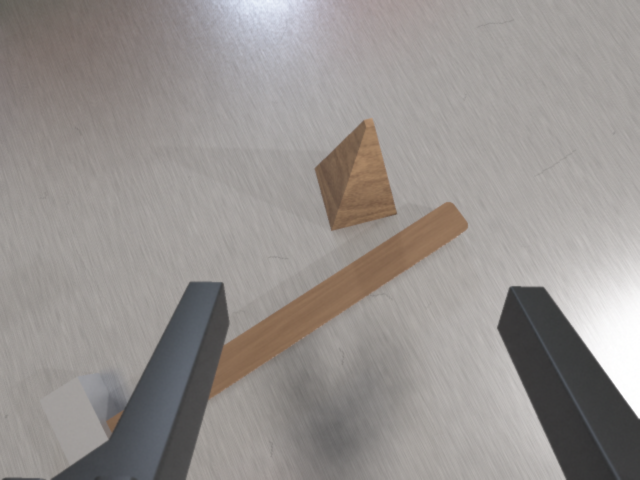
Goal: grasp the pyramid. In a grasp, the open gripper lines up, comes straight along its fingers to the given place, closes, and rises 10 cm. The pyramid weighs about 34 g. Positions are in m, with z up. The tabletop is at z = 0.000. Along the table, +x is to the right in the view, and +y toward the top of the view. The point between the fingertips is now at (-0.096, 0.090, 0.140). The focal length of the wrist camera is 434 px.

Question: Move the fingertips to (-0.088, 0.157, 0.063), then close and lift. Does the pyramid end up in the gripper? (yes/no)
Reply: no

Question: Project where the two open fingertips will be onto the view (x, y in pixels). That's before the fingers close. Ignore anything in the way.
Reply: (286, 170) and (442, 172)
